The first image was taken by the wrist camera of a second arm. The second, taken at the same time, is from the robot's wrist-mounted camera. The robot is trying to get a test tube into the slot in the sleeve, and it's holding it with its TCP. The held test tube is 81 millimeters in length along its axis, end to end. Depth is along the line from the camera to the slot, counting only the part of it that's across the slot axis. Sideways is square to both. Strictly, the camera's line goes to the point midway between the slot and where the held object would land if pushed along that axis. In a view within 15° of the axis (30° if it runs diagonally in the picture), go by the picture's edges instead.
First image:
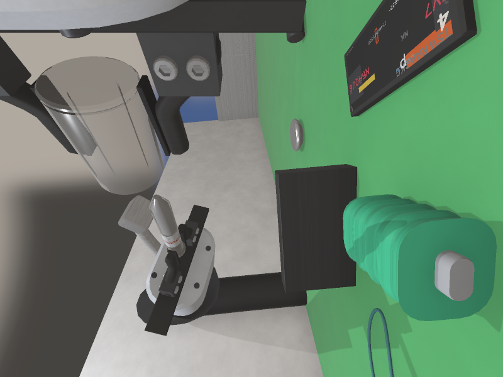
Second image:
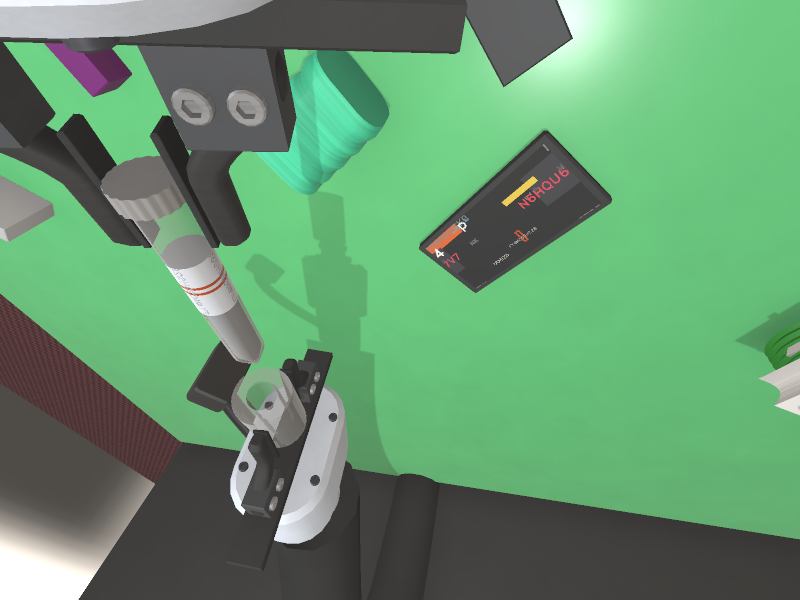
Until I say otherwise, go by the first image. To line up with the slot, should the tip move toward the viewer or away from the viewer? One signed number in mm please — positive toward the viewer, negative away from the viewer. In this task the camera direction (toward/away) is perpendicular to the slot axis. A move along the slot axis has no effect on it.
0.5

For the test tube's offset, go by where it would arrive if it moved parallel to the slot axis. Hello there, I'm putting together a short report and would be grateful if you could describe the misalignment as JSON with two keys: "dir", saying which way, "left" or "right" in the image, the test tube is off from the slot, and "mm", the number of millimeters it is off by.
{"dir": "right", "mm": 5.1}

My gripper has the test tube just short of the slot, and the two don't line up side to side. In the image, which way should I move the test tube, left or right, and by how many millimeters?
Left, 5.1 mm
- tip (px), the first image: x=156, y=196
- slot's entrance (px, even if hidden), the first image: x=131, y=168
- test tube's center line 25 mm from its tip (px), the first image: x=164, y=218
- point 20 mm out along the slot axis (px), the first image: x=143, y=194
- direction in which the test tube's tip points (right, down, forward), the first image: [0.12, -0.57, -0.81]
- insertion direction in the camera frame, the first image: [0.12, -0.57, -0.81]
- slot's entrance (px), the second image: x=262, y=394
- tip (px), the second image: x=255, y=360
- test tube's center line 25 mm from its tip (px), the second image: x=234, y=326
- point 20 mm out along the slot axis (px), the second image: x=248, y=376
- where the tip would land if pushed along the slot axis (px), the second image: x=272, y=387
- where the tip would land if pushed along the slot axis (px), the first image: x=143, y=163
